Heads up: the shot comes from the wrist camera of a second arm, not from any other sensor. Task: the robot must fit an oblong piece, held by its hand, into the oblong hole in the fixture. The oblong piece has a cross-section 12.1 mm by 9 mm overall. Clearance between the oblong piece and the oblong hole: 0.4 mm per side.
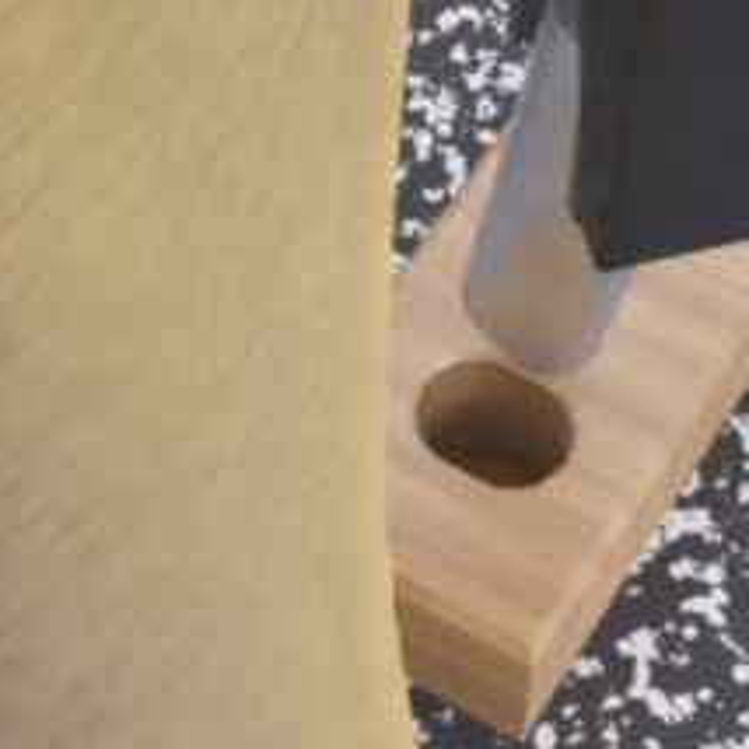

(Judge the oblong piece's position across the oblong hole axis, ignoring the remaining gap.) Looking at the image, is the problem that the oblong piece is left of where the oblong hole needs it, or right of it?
It's right of it.
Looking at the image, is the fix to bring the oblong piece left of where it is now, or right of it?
The fix is to bring it left.
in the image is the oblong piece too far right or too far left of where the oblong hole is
too far right
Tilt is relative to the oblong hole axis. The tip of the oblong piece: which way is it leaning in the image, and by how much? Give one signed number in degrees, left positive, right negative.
8°
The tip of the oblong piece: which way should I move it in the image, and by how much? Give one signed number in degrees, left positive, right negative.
-8°
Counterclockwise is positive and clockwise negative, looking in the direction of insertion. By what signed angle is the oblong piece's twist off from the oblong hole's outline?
-13°
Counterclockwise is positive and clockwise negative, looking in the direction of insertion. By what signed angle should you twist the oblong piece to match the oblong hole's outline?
+13°
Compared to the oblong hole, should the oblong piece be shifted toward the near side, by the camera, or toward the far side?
Toward the near side, 6 mm.
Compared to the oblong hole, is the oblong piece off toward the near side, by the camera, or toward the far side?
Toward the far side, 6 mm.
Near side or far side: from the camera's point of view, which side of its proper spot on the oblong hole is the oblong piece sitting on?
Far side
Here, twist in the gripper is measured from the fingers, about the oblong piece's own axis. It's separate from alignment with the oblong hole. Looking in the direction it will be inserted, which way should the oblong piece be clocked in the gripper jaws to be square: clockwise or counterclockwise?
Clockwise
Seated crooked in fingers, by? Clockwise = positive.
-31°
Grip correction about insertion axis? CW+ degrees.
+31°
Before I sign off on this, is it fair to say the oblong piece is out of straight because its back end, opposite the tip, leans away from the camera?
No
